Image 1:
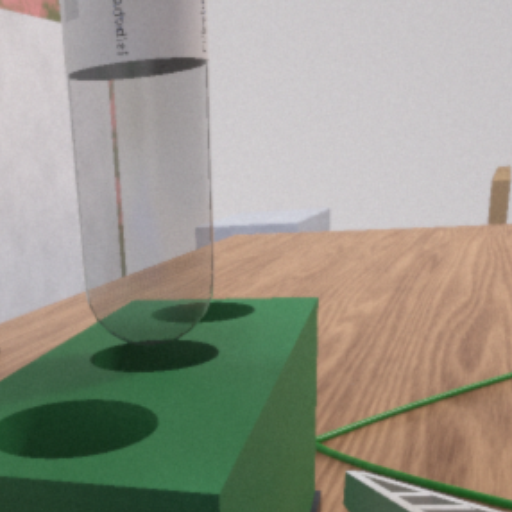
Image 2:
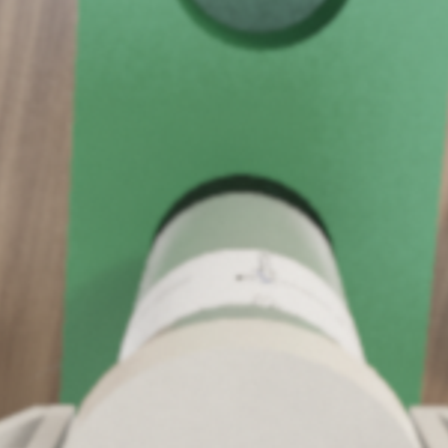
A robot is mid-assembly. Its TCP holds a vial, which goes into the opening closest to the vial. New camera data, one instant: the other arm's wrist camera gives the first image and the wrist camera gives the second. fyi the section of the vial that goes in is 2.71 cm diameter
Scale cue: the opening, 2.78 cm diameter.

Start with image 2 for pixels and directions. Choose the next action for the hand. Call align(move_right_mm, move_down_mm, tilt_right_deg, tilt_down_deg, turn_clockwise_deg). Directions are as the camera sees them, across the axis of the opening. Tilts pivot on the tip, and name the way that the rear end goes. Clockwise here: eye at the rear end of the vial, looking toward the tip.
align(0.1, -0.2, 0, 0, 0)
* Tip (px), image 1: [152, 343]
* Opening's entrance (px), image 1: [153, 354]
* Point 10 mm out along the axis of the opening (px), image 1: [151, 308]
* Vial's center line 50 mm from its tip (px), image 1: [137, 88]
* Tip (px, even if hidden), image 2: [240, 271]
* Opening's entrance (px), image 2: [241, 266]
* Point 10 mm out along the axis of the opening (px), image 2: [241, 280]
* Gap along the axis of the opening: 2.6 mm
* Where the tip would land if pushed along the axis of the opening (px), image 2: [240, 267]
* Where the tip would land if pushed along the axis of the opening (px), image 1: [153, 354]
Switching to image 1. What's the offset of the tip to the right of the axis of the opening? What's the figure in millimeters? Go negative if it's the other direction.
-0.1
